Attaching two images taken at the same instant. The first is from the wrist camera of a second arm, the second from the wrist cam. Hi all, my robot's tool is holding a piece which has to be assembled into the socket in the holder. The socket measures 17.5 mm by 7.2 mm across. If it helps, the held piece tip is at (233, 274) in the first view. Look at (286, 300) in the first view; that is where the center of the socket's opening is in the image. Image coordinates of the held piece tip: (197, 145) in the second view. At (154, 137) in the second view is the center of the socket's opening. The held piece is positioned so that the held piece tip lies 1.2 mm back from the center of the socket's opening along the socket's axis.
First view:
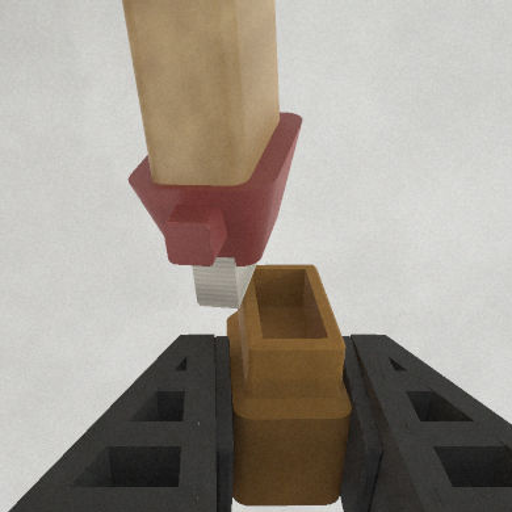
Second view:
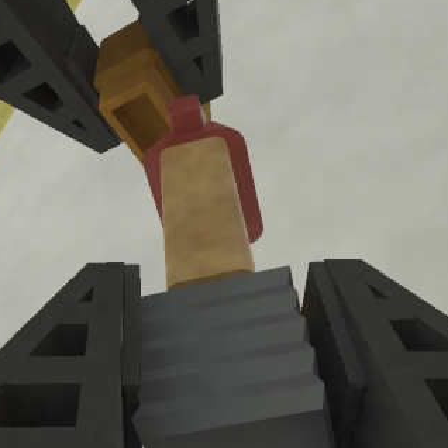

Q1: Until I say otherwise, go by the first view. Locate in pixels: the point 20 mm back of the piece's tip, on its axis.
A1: (218, 121)
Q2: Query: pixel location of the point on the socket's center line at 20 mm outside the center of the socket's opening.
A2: (296, 136)
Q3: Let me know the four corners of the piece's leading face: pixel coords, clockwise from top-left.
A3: (229, 245), (263, 246), (238, 308), (199, 305)
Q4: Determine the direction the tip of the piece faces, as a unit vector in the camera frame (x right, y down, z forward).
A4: [0.10, 0.82, 0.57]
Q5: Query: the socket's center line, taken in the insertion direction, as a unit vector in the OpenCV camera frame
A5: [0.00, 0.87, 0.49]
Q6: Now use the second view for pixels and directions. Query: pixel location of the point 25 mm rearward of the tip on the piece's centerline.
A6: (209, 225)
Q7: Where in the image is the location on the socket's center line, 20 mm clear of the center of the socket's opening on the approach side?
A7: (151, 211)
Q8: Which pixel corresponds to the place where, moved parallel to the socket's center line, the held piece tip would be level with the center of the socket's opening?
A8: (197, 141)
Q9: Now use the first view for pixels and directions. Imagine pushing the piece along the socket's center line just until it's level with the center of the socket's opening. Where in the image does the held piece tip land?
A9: (233, 282)
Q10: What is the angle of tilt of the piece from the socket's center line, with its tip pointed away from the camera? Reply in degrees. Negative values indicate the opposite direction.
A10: 6
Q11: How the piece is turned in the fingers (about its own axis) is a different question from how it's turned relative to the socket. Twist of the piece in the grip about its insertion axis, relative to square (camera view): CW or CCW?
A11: CCW
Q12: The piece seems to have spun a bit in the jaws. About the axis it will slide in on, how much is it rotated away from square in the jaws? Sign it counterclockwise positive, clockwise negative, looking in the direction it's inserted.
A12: 15°
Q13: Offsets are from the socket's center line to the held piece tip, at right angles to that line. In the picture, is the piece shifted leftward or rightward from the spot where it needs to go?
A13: It's shifted leftward.
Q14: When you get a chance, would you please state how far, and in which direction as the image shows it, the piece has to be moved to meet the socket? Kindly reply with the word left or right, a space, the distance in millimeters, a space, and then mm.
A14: right 6.7 mm
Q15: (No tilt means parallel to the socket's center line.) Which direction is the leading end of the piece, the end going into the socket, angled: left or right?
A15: right
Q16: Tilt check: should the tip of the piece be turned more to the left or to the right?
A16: left
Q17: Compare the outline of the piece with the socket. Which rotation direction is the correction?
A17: Counterclockwise
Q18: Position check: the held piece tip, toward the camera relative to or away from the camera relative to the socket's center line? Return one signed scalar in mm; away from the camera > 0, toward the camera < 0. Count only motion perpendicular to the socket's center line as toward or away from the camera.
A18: 4.1
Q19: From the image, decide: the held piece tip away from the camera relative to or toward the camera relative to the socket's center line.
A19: away
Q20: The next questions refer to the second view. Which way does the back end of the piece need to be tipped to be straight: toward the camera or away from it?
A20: The back end needs to be tipped away from the camera.
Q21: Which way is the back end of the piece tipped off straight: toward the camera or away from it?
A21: The back end is tipped toward the camera.
